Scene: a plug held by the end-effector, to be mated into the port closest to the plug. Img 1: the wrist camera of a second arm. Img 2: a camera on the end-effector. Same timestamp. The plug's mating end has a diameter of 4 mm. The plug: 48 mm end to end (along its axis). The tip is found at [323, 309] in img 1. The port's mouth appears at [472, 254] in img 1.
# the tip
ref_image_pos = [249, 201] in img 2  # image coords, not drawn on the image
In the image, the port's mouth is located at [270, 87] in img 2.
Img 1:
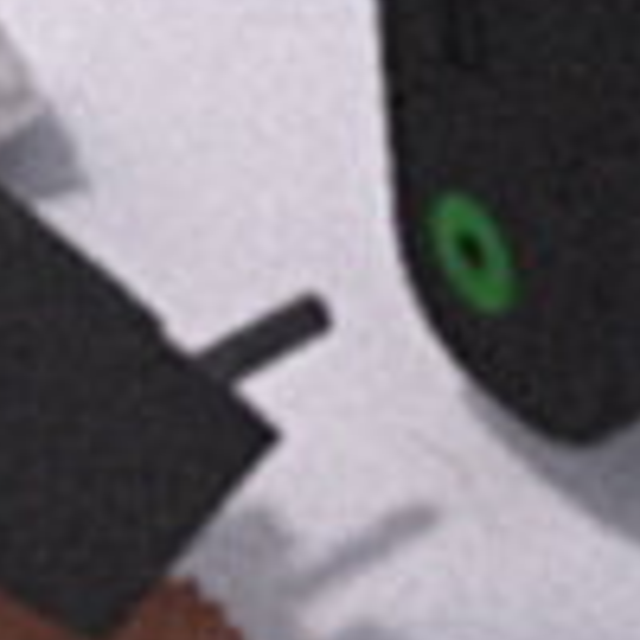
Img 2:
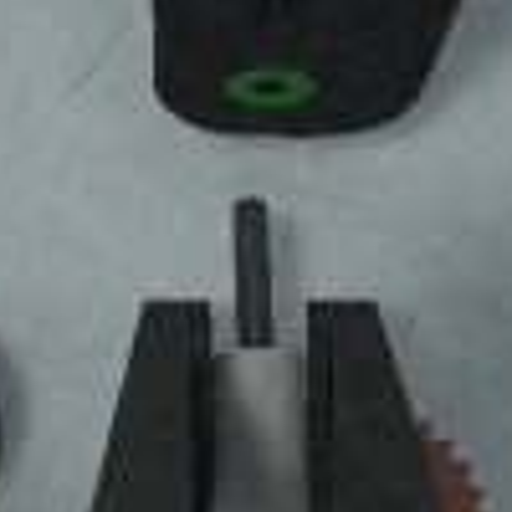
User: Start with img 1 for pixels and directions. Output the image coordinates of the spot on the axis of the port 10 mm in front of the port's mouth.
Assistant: [377, 304]
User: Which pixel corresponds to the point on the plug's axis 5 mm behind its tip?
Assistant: [274, 336]
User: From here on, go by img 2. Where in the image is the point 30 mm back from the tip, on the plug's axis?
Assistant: [260, 467]
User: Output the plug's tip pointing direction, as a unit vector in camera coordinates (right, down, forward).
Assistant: [-0.04, -0.98, 0.22]
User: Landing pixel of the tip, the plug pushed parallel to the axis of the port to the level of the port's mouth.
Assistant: [248, 87]
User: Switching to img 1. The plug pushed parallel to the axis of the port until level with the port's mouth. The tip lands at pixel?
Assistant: [454, 241]
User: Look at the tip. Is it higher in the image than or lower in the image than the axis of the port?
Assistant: Higher
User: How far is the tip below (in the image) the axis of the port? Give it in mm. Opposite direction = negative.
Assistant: -1.6
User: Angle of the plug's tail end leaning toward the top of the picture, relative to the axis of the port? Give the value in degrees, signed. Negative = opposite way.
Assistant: -1
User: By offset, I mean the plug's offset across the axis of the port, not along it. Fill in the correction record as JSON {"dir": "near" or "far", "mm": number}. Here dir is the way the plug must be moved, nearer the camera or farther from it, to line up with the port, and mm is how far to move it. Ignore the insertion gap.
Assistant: {"dir": "near", "mm": 2.0}
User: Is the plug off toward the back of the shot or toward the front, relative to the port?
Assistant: Toward the back
